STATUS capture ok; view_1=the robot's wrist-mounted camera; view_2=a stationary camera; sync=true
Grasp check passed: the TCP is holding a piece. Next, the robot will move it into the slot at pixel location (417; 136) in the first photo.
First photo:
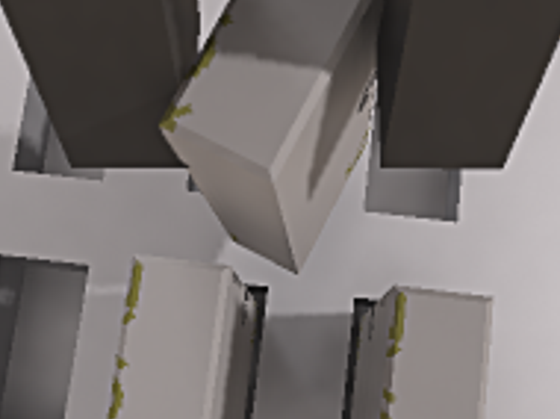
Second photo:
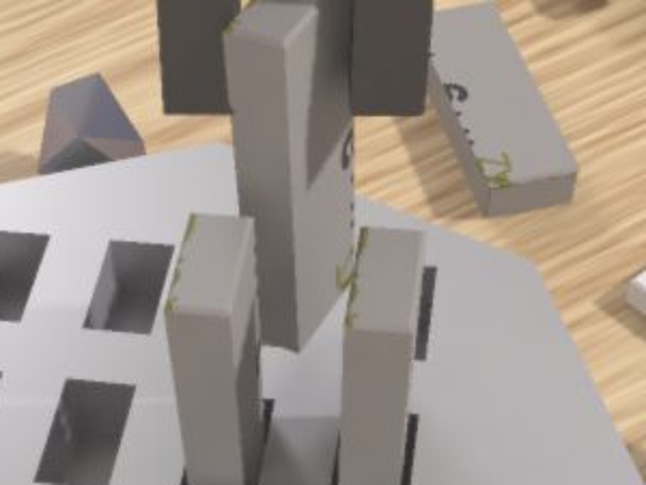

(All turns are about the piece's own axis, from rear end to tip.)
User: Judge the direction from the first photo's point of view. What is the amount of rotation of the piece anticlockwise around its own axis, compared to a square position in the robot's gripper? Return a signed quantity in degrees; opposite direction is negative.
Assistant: -27
